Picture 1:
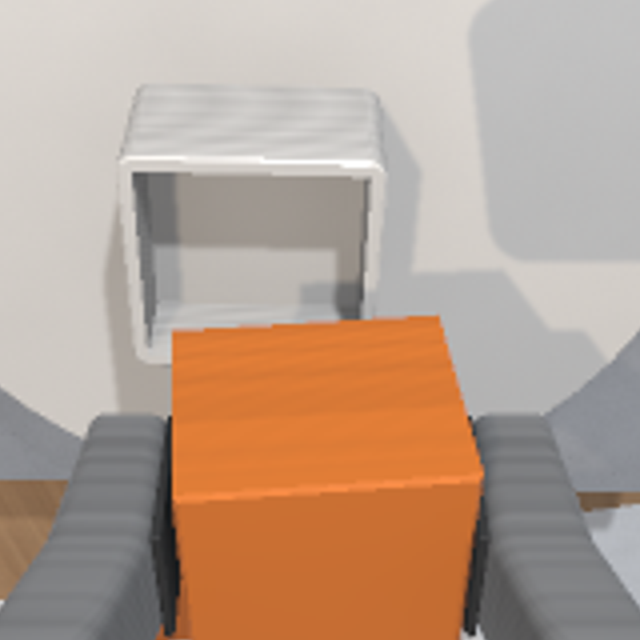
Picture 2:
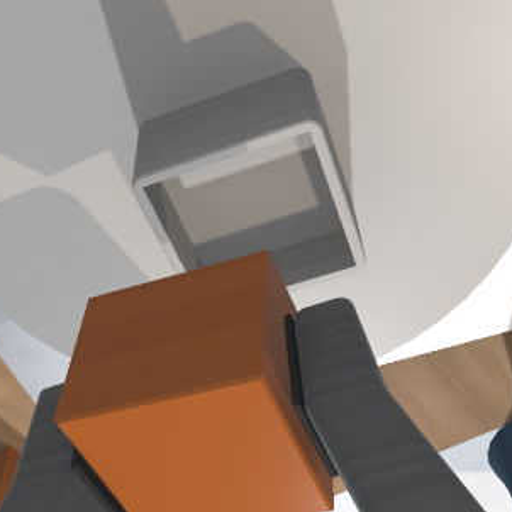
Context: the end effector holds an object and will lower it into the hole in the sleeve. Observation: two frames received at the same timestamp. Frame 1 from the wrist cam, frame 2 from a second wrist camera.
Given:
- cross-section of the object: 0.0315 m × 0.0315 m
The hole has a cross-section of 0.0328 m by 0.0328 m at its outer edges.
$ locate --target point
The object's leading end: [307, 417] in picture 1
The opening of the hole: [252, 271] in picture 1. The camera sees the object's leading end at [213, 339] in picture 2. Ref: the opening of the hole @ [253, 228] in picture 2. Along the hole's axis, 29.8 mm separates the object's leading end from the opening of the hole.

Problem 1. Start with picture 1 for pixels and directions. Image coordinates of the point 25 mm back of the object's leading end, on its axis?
[326, 572]

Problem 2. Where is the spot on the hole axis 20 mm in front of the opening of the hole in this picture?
[245, 360]

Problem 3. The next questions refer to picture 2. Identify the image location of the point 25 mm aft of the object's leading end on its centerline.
[199, 457]

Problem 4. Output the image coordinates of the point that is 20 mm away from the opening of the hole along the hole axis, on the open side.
[258, 293]

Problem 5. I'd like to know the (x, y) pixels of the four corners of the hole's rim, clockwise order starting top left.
[142, 187], [309, 131], [356, 265], [205, 310]

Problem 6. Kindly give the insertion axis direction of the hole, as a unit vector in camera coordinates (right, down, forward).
[0.00, -0.65, 0.76]

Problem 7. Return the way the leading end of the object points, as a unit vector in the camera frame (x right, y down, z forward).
[0.09, -0.67, 0.74]

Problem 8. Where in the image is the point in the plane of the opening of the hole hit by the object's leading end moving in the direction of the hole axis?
[212, 237]

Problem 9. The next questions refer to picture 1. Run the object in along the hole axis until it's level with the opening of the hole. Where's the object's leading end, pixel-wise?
[308, 278]

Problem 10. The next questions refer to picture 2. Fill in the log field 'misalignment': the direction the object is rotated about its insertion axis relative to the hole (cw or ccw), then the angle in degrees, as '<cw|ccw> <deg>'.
ccw 2

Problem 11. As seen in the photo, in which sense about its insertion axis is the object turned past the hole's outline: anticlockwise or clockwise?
anticlockwise

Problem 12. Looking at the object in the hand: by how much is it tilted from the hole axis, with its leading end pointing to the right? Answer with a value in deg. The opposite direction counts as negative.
5

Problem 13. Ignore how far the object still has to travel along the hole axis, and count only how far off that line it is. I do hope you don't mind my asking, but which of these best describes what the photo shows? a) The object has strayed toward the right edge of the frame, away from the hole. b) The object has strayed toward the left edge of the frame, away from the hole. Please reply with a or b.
b

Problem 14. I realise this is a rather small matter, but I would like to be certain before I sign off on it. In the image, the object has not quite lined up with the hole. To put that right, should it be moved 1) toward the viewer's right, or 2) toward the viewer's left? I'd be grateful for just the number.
1

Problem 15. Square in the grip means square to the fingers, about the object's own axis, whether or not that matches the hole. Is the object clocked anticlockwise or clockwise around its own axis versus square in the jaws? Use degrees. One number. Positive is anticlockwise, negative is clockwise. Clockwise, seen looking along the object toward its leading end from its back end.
0

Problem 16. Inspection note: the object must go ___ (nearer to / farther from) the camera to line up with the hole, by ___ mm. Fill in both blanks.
Nearer to, 1.7 mm

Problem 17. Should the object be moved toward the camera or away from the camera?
toward the camera
